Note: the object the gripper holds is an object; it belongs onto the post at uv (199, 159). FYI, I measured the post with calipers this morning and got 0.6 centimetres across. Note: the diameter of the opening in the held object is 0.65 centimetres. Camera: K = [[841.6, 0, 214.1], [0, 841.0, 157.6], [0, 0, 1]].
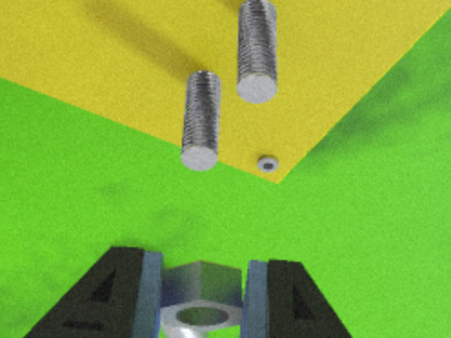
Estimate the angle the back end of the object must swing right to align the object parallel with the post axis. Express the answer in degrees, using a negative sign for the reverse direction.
-2
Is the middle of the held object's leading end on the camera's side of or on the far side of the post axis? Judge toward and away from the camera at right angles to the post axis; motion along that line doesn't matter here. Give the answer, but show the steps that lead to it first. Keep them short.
Leading end at (202, 277), post at (199, 159)
Gap along the axis ≈ 29.5 mm
Pushed straight on, it lands at (211, 105)
Its miss has a component of 54.6 px towards the camera
Scale that way ≈ 4.47 px/mm
Offset = 54.6 / 4.47 = 12.2 mm
=> Camera's side
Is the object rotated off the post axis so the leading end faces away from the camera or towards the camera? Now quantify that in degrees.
10° towards
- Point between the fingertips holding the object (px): (203, 287)
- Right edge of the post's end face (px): (217, 160)
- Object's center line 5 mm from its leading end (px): (202, 315)
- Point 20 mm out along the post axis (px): (192, 266)
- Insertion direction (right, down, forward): [0.04, -0.75, 0.66]
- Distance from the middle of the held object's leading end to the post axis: 12.3 mm
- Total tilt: 10°
